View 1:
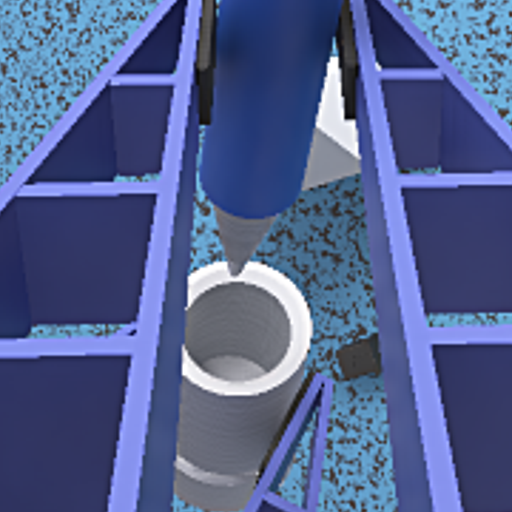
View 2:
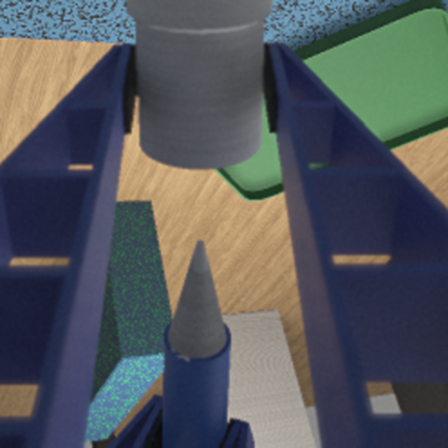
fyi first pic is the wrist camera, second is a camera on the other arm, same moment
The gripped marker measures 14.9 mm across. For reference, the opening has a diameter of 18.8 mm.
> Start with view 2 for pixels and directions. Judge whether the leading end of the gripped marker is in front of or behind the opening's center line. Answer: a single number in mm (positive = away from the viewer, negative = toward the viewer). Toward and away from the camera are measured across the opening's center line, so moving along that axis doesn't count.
-4.5
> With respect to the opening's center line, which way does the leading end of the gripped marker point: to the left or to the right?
Right
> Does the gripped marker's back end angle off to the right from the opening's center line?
No
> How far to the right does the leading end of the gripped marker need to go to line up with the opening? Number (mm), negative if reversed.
0.2
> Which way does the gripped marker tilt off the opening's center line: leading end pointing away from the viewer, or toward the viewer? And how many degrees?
Toward, 1°
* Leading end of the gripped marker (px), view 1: [234, 273]
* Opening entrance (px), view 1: [237, 324]
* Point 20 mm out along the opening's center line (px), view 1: [245, 256]
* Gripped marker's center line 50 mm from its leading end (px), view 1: [272, 49]
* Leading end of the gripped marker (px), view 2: [200, 241]
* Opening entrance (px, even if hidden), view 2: [200, 139]
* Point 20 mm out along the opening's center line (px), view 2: [201, 224]
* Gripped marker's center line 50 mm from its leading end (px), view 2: [194, 426]
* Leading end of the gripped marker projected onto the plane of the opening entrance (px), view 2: [199, 149]
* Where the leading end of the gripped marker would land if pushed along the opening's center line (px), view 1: [226, 346]
